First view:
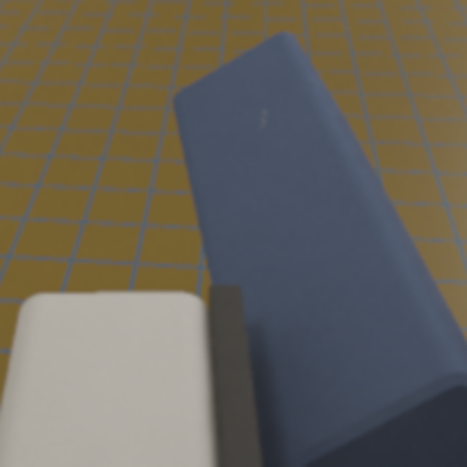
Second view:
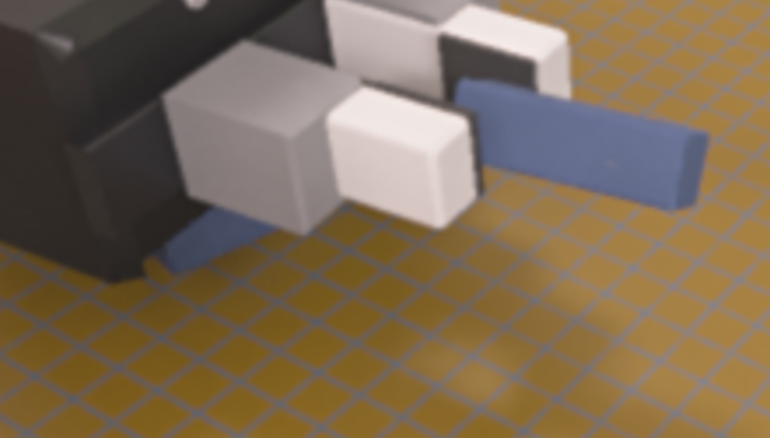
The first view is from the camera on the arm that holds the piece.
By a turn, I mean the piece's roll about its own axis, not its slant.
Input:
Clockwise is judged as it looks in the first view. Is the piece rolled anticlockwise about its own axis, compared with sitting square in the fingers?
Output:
yes

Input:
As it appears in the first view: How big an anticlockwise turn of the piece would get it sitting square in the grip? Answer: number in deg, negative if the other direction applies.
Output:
-31

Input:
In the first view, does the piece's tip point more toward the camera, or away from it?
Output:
away

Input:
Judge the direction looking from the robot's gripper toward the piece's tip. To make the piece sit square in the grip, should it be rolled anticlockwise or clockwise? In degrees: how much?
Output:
clockwise, 31°

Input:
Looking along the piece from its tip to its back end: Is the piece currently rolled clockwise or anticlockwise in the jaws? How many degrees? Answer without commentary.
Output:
clockwise, 31°
